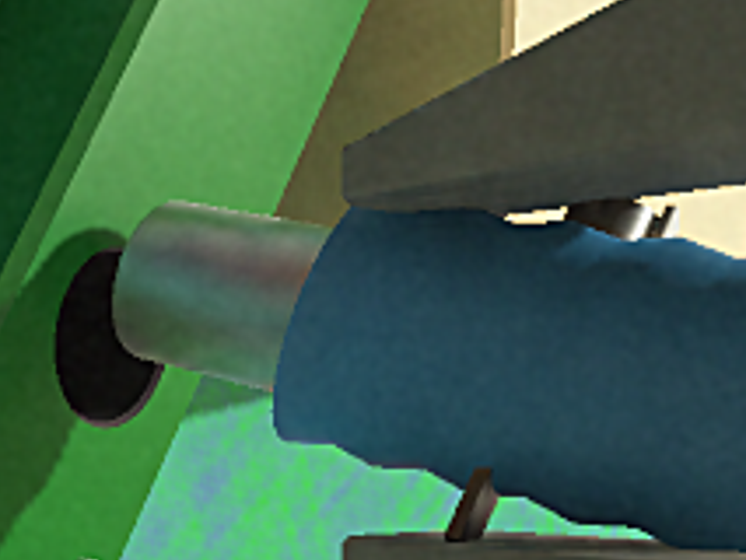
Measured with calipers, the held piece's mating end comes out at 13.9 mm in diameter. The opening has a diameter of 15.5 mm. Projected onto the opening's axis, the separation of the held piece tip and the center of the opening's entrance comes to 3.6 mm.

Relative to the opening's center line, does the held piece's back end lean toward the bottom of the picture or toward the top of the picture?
down

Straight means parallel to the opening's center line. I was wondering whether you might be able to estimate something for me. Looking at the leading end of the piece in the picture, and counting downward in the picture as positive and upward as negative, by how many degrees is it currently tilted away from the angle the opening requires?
-8°

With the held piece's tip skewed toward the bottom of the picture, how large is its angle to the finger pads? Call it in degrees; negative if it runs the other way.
-16

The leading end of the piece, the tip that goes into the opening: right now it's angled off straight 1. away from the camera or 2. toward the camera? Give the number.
2

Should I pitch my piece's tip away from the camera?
Yes.

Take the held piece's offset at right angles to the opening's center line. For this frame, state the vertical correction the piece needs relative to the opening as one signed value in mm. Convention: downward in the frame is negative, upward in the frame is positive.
-5.5 mm

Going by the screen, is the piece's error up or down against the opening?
The error is up on the screen.

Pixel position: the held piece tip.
(153, 278)

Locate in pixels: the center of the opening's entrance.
(114, 337)

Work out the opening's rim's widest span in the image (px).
171 px

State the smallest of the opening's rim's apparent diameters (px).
107 px

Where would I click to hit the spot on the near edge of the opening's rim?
(58, 335)

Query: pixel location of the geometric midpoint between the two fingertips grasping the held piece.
(403, 372)

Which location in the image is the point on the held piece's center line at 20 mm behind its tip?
(382, 327)

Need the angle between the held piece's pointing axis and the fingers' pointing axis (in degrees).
22 deg

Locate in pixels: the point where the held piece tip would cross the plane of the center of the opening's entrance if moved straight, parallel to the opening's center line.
(120, 277)

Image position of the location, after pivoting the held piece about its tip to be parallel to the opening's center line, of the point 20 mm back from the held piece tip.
(372, 288)
